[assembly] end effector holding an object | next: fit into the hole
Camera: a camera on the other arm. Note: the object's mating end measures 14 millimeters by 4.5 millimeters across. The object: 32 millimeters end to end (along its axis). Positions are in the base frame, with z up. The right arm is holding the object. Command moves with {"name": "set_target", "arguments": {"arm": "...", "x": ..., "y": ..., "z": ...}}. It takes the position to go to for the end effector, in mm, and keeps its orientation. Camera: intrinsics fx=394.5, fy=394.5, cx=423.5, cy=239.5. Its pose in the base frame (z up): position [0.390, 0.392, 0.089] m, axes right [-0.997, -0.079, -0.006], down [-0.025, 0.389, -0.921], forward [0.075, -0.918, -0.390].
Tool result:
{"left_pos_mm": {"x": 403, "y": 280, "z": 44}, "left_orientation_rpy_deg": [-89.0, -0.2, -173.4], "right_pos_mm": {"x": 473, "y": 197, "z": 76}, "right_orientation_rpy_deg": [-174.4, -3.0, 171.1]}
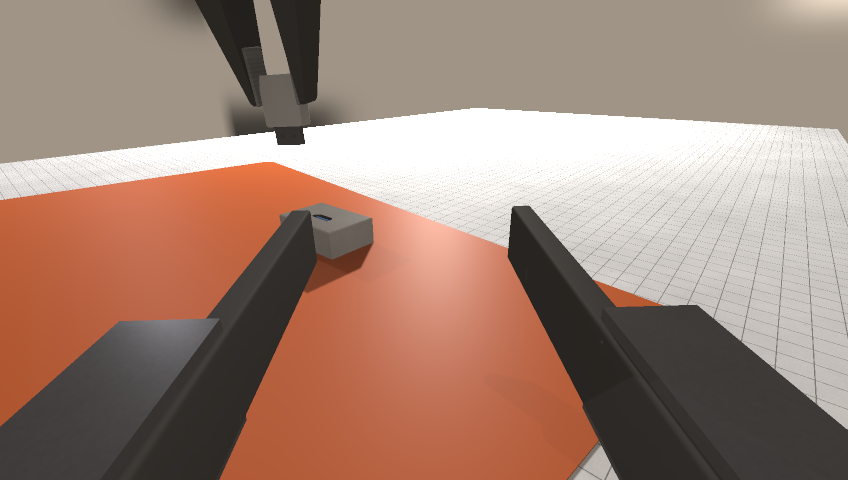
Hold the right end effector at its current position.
{"name": "set_target", "arguments": {"arm": "right", "x": 473, "y": 197, "z": 76}}
